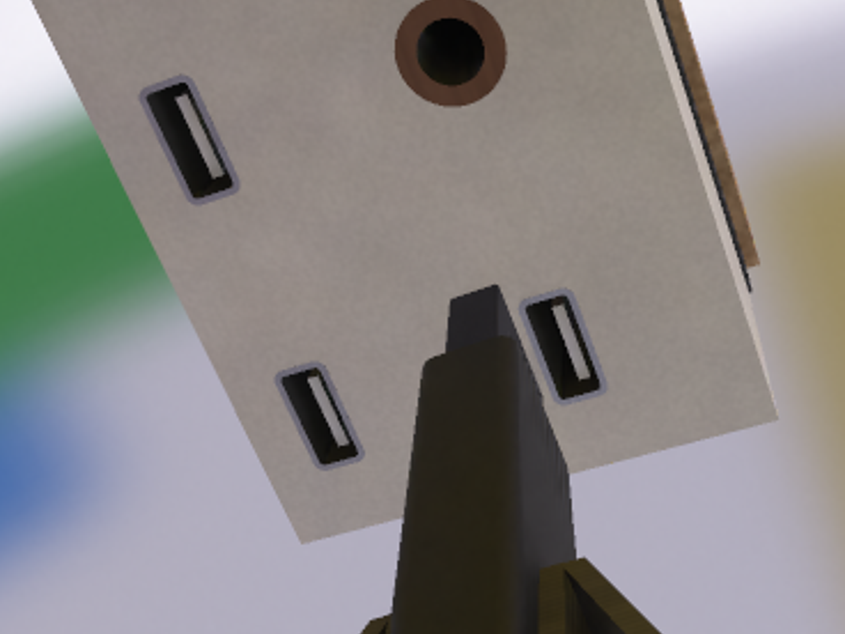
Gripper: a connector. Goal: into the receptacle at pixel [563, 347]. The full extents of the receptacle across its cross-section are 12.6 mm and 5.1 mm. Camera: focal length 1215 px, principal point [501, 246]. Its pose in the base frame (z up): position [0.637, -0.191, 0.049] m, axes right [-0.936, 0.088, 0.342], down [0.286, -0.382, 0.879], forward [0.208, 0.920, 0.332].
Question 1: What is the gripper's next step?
Swing the connector's tail end 5.0 degrees left, pivoting on its tip. Shift the connector 6.5 mm right and 13.5 mm to the far side. Then push it straight in.
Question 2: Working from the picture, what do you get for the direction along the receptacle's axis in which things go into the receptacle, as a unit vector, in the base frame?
[0.00, 1.00, 0.00]
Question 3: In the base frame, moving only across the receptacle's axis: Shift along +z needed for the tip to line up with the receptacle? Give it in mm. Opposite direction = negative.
15.0
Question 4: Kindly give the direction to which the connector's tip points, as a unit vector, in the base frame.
[0.08, 1.00, -0.03]
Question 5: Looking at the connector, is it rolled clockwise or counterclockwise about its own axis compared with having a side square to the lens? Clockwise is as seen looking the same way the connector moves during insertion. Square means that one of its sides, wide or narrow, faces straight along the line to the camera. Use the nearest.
Counterclockwise
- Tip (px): [497, 348]
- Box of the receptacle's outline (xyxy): [523, 293, 602, 400]
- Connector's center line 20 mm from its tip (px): [496, 476]
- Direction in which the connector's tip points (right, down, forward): [0.00, -0.38, 0.92]
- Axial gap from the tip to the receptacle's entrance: 28.2 mm
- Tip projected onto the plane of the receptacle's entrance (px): [520, 229]
